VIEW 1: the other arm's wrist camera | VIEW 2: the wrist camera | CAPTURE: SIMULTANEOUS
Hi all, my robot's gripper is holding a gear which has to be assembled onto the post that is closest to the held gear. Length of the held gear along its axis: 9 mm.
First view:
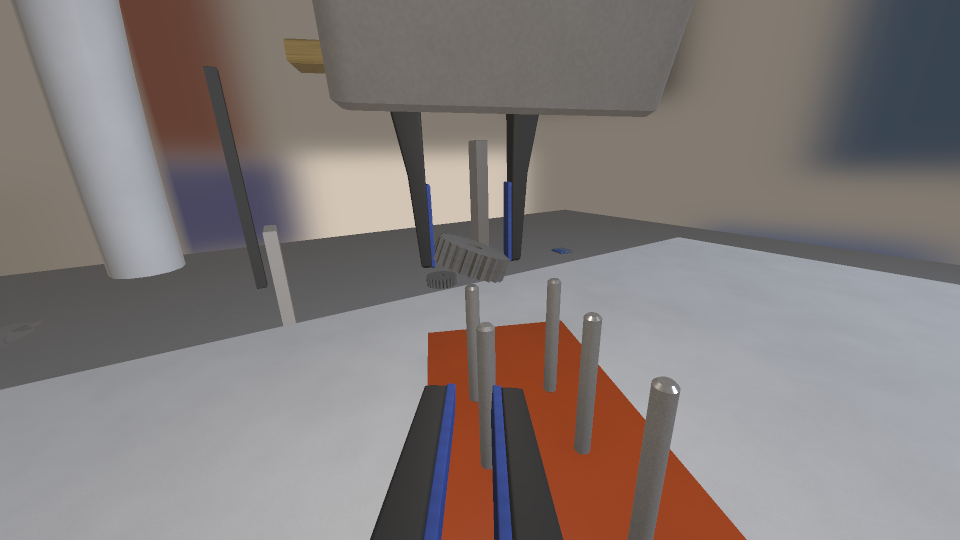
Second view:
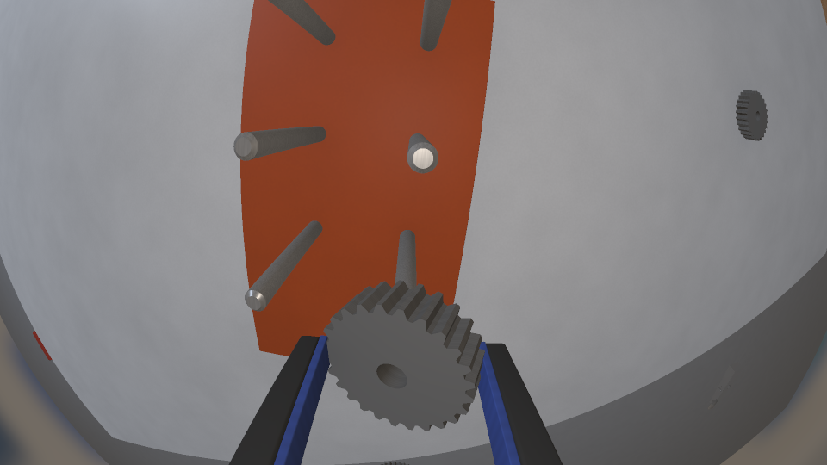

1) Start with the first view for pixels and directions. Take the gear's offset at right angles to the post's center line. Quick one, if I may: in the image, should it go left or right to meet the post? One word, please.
right
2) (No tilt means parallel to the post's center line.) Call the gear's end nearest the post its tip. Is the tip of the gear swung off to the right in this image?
No.
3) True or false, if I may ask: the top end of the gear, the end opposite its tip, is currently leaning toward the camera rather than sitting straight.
False
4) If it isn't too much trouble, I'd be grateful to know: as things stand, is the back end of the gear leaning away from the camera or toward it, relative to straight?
Away
